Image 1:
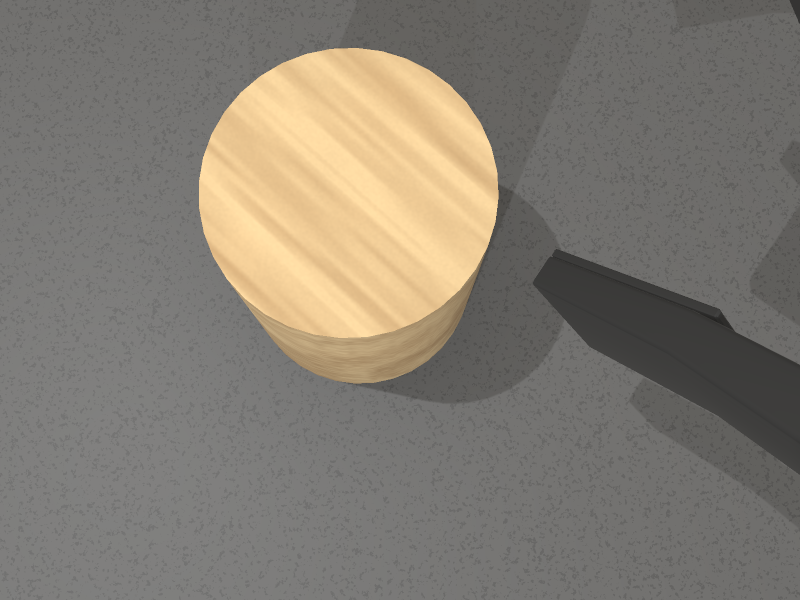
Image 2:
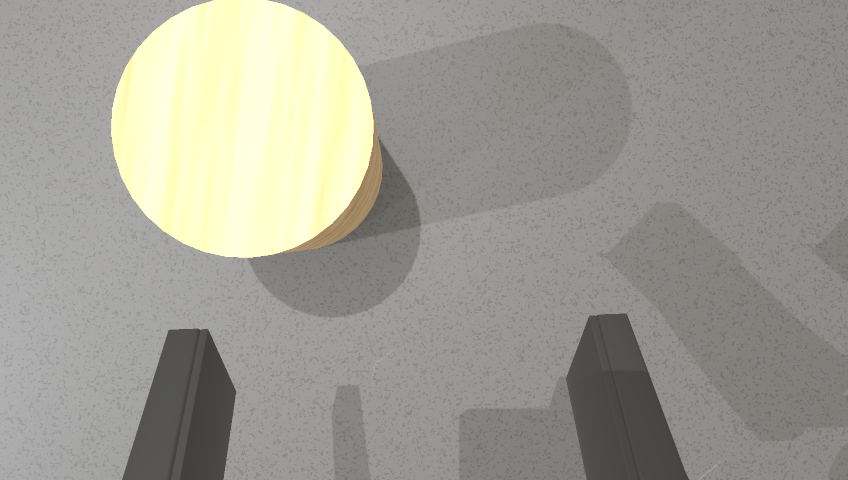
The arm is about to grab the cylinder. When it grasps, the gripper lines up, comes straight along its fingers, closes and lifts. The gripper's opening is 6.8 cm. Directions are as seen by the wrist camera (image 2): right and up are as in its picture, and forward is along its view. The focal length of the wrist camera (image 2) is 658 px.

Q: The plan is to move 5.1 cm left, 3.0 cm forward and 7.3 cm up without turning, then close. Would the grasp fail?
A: Yes.

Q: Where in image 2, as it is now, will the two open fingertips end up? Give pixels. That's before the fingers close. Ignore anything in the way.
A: [46, 28] and [335, 23]

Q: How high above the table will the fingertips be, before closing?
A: 8.9 cm

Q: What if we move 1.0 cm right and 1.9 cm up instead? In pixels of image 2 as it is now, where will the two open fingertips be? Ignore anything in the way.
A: [277, 262] and [629, 251]

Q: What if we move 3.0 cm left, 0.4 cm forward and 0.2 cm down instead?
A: [79, 365] and [424, 352]
